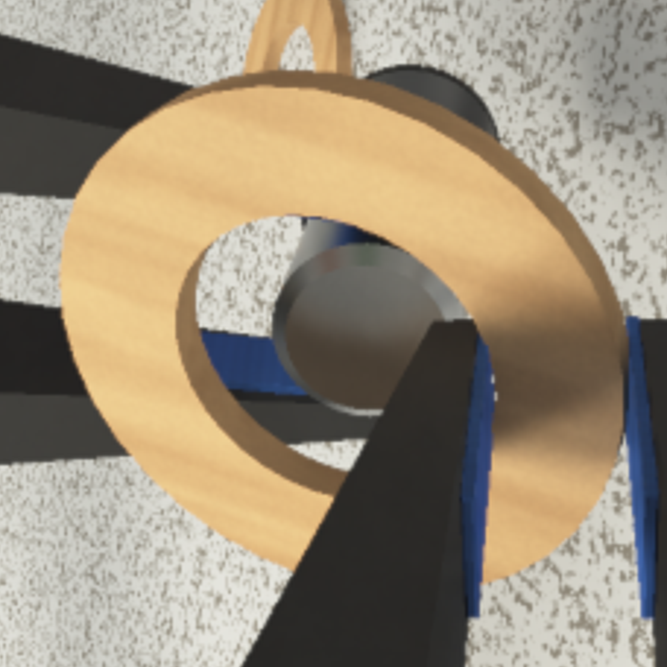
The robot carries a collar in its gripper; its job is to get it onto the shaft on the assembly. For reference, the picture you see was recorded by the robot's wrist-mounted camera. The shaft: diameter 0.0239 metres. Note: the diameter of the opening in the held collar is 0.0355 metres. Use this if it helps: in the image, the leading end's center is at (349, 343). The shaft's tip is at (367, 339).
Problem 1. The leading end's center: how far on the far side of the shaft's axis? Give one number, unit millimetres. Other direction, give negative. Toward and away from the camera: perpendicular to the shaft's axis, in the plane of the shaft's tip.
-9.0

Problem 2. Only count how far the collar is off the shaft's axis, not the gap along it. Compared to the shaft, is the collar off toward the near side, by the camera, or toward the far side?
Toward the near side, 9.0 mm.

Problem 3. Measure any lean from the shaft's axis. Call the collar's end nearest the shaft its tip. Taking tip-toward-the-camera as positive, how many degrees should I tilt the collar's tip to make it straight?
-10.2 degrees

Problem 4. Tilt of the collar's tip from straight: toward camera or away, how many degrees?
Toward, 10.2°

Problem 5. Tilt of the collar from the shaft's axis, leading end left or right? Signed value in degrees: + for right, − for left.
13.1
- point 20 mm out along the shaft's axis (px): (346, 422)
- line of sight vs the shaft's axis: 27.7°
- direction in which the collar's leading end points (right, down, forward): [0.24, -0.51, 0.83]
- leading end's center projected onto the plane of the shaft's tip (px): (368, 271)
